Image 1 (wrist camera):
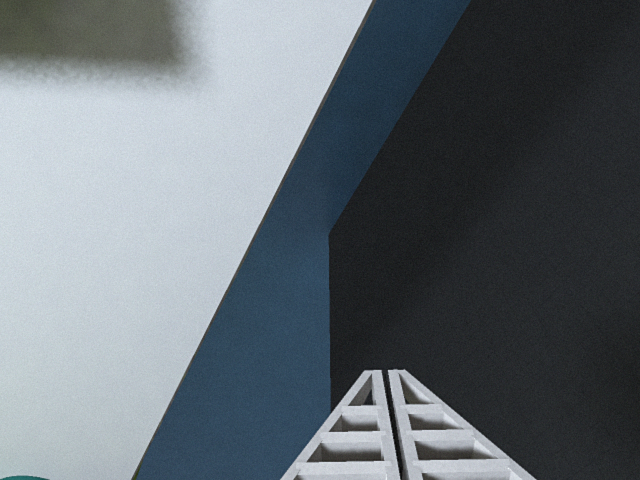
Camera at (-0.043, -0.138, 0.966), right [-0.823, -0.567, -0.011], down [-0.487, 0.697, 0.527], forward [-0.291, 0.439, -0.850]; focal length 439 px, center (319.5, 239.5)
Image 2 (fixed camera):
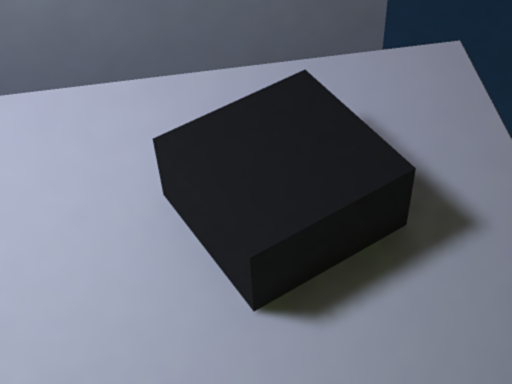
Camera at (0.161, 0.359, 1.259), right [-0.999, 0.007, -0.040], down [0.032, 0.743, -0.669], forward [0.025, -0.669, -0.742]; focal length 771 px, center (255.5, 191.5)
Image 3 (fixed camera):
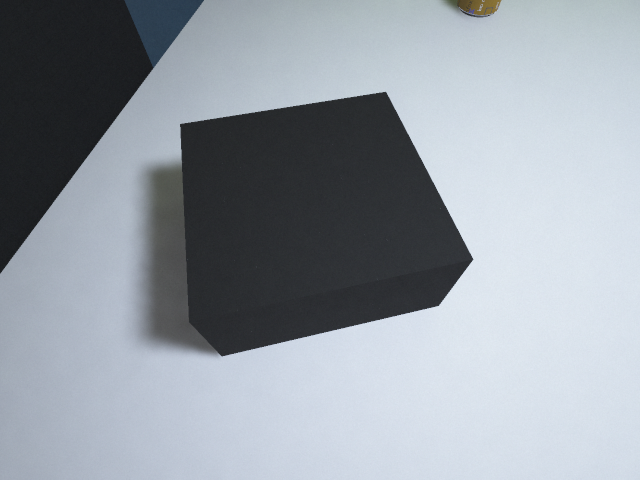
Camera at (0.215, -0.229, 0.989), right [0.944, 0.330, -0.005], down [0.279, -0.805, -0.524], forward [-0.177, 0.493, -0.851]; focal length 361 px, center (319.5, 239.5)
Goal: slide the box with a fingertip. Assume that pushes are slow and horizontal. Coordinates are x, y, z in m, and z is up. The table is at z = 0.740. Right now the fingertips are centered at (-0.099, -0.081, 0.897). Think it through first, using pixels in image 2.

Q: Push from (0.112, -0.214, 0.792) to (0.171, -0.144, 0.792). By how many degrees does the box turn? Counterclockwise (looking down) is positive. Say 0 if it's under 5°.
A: Center of mass: (281, 182)
Path: (323, 70) to (261, 123)
Looking along the push, its line passes 0.048 m right of the center of mass.
Pushing on the right turns it counterclockwise.
Answer: 25
